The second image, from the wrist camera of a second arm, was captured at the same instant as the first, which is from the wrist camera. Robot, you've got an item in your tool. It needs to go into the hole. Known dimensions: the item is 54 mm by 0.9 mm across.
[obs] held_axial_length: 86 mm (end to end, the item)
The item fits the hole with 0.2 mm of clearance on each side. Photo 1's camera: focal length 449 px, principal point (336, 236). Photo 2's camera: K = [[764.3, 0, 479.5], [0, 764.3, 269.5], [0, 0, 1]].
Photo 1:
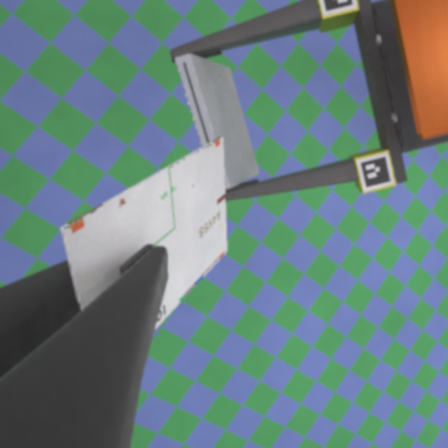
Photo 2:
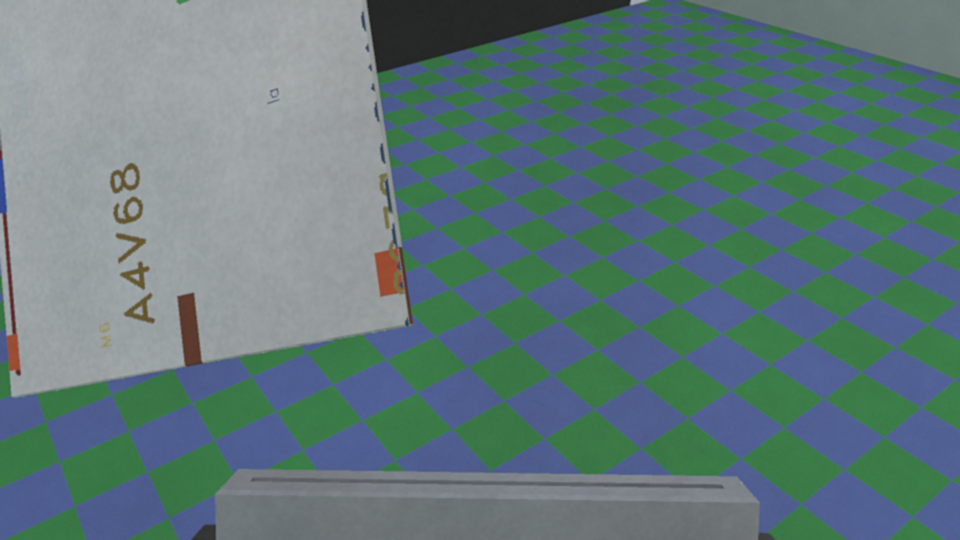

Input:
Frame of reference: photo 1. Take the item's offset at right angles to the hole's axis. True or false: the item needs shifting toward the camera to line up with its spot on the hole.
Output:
False
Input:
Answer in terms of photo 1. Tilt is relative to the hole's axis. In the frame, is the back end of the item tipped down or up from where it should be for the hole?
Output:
down
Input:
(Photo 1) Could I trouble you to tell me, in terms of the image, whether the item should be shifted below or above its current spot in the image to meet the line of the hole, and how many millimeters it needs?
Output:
Above, 32.2 mm
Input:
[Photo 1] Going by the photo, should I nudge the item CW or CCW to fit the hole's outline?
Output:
Nudge it 21° CCW.
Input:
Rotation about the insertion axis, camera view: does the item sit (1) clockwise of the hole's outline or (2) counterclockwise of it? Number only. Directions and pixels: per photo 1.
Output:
1
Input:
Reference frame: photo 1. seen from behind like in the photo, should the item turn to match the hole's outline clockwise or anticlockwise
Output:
anticlockwise
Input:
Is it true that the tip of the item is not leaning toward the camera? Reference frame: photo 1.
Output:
No
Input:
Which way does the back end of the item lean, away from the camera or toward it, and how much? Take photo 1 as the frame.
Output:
Away from the camera, 13 degrees.
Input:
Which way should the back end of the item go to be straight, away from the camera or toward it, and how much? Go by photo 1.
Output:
Toward the camera, 13 degrees.
